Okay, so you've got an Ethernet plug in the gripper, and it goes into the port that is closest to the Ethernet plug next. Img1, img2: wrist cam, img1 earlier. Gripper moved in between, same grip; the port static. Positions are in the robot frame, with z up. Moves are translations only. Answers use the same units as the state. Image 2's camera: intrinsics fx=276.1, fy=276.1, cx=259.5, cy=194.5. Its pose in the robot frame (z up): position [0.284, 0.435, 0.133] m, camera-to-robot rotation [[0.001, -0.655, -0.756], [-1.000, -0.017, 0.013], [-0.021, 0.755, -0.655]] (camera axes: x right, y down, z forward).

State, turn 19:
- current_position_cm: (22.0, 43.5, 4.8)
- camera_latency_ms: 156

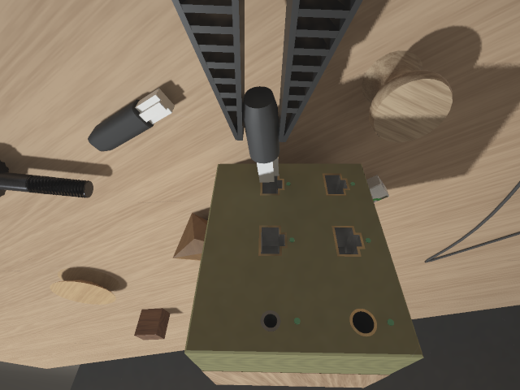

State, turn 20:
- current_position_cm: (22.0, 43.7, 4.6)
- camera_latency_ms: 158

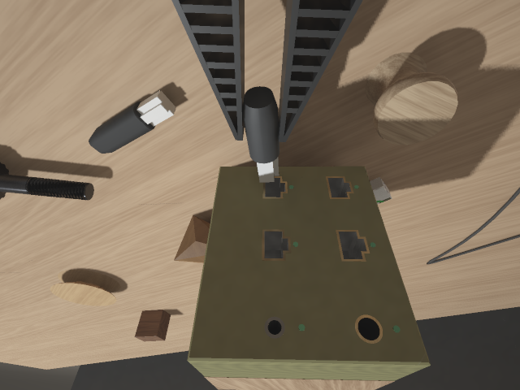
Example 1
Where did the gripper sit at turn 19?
(22.0, 43.5, 4.8)
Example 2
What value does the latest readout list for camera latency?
158 ms
